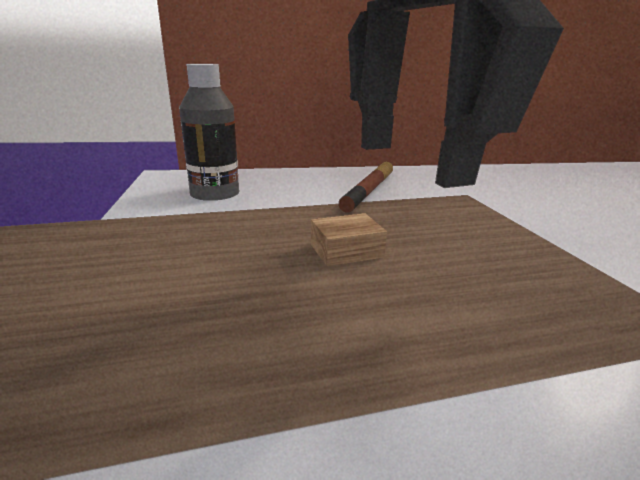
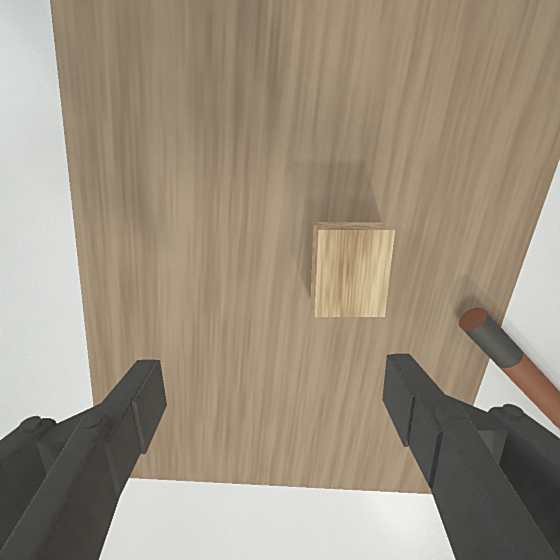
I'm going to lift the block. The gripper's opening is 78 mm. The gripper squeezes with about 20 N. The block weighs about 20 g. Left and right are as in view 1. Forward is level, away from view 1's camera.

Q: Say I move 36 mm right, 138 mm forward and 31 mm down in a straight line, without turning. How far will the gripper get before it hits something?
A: All the way
